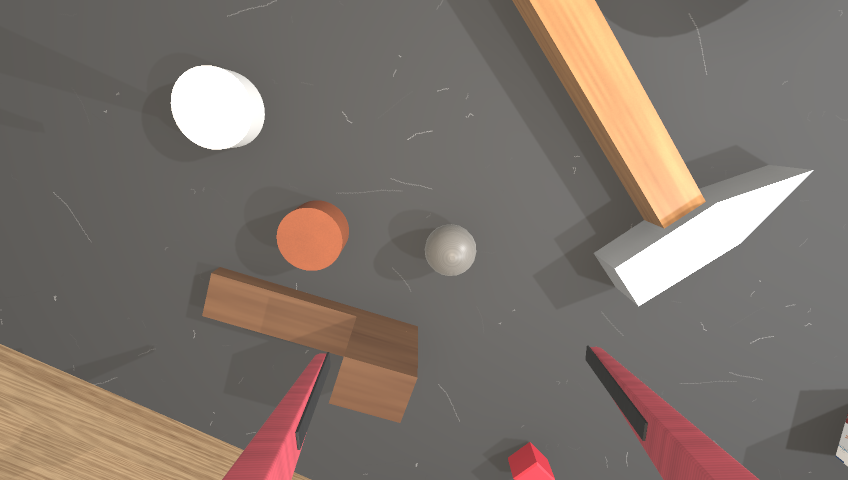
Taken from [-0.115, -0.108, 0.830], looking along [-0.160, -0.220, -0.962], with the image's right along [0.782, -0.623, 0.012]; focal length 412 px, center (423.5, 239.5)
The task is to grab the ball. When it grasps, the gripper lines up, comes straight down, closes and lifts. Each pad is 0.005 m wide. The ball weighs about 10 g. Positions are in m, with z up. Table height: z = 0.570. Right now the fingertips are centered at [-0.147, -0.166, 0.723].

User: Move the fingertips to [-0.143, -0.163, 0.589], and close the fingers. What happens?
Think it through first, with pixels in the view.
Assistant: Open fingertips: [377, 229] and [502, 226]
Their height above the table: 0.019 m
Way in: clear.
The fingers overlap it by 0.005 m from their tips.
They only catch its edge, so the first finger pushes it aside.
Answer: A finger catches its edge, and pushes it aside.
